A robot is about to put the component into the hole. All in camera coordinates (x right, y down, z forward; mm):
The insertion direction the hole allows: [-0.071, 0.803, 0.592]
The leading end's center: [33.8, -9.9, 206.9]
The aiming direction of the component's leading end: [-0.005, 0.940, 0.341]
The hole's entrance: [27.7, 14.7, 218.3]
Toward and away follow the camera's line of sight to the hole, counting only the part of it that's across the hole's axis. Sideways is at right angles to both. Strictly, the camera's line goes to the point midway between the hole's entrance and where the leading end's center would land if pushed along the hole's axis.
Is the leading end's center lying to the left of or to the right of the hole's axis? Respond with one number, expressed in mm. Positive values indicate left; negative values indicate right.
-2.9

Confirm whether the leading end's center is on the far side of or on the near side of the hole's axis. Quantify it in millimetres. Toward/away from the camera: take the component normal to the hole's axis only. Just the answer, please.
far side, 6.2 mm

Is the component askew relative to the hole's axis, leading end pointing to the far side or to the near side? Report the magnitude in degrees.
near side, 15°

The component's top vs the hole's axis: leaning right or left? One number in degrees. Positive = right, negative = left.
-7
